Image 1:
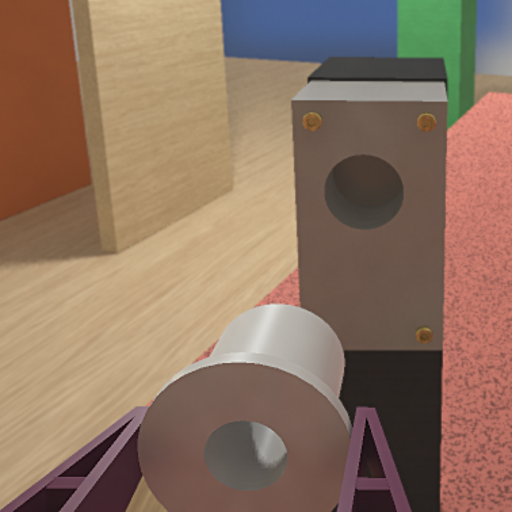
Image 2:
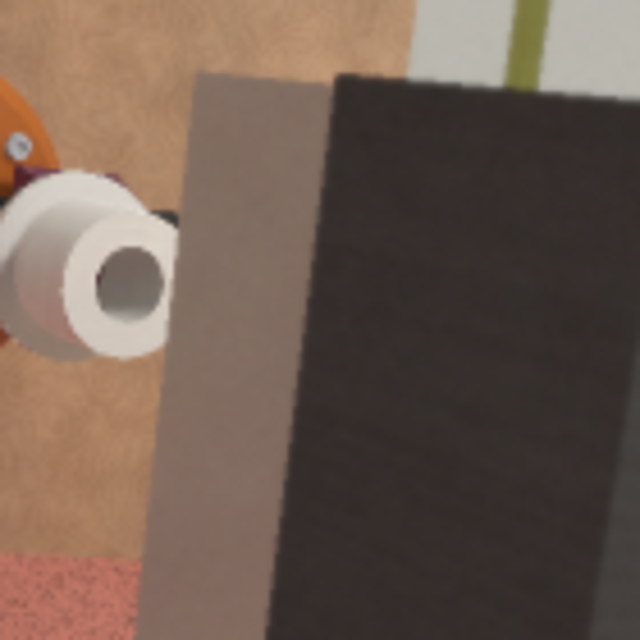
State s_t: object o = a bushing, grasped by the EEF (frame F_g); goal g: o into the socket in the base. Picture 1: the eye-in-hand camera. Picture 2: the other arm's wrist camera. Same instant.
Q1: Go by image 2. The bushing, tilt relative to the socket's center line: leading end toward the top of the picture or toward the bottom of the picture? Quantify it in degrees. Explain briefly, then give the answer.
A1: Leading end at (129, 285)
10 mm back along its center line: (98, 275)
If it were straight, that would be at (98, 275)
The difference has a component of 0.0 px toward the top of the picture
At about 6.75 px/mm, that's 0.0 / 6.75 = 0.0 mm
Its tail end leans asin(0.0 / 10) = 0° that way
Answer: 0°
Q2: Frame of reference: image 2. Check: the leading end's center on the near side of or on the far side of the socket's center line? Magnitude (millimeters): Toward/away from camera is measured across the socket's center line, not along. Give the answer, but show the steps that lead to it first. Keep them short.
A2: Image 2: leading end at (129, 285), socket at (341, 328)
Image 1: leading end at (280, 361), socket at (364, 192)
Let g be the gap along the axis, d the offset away from image 2's camera, and s the offset downward in image 2
s ≈ 2.7 mm
In image 2 it looks 31.1 mm out along the axis: 0.58 g - 0.81 d + 0.01 s = 31.1
In image 1 it looks 30.2 mm out along the axis: 0.38 g + 0.42 d + 0.82 s = 30.2
Solving: g = 64.8 mm, d = 8.0 mm
Answer: 8.0 mm to the far side
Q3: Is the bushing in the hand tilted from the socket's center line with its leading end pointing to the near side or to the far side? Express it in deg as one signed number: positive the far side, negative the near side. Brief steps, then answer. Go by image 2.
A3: Leading end at (129, 285)
10 mm back along its center line: (98, 275)
If it were straight, that would be at (98, 275)
The difference has a component of 0.0 px to the far side
At about 6.0 px/mm, that's 0.0 / 6.0 = 0.0 mm
Its tail end leans asin(0.0 / 10) = 0° that way
Answer: 0
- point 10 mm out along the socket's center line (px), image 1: (360, 207)
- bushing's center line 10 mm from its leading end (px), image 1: (264, 405)
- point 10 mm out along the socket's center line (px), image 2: (293, 313)
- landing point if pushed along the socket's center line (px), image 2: (389, 368)
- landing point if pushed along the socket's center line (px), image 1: (337, 207)
